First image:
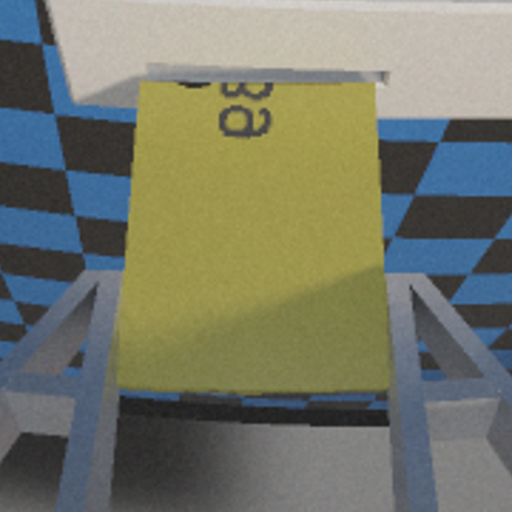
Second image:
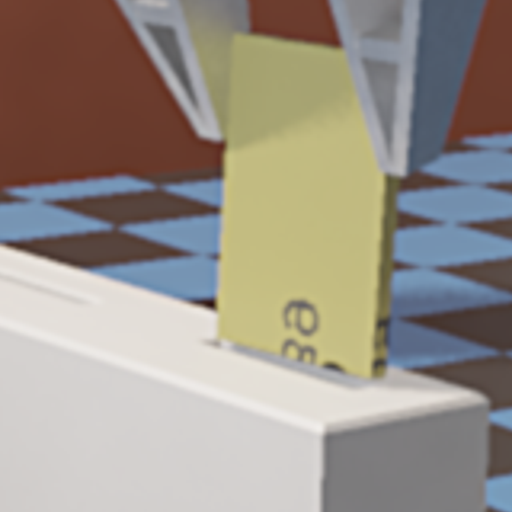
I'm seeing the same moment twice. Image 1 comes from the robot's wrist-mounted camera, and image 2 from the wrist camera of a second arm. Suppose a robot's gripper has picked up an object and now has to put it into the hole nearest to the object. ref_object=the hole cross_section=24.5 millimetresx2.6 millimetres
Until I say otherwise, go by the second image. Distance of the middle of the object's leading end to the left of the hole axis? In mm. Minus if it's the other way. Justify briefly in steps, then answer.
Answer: Leading end at (298, 358), hole at (284, 363)
Gap along the axis ≈ 0.5 mm
Pushed straight in, it lands at (298, 363)
Its miss has a component of 13.6 px to the right
Scale that way ≈ 9.79 px/mm
Offset = 13.6 / 9.79 = 1.4 mm
Final answer: -1.4

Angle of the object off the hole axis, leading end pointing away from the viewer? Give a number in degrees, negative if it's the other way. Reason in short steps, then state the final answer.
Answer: If it were straight, the object would be seen about 76° from end-on
It's seen about 80° from end-on
Its rear end leans 80 - 76 = 4° away from the viewer, so its leading end points toward the viewer
Final answer: -4

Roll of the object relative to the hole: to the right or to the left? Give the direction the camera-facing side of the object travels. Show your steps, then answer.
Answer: Across its leading end, its midline runs from (291, 359) to (306, 358)
Matched to the hole, that would run from (290, 359) to (306, 358)
So it's rolled about 2° to the right
Final answer: right

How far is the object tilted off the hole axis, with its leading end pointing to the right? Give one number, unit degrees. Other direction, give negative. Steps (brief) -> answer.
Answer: Leading end at (298, 358)
30 mm back along its center line: (317, 65)
If it were straight, that would be at (305, 67)
The difference has a component of 11.6 px to the right
At about 9.99 px/mm, that's 11.6 / 9.99 = 1.2 mm
Its rear end leans asin(1.2 / 30) = 2° that way, so its leading end points to the left
Final answer: -2
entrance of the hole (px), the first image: (265, 76)
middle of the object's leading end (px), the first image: (257, 86)
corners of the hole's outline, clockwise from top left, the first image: (144, 64), (385, 73), (383, 86), (146, 77)
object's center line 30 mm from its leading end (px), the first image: (253, 372)
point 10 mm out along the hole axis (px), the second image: (287, 267)
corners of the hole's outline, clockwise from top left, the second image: (201, 341), (220, 338), (372, 386), (353, 389)
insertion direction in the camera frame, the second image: [-0.02, 0.96, 0.26]
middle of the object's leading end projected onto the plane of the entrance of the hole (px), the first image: (257, 82)
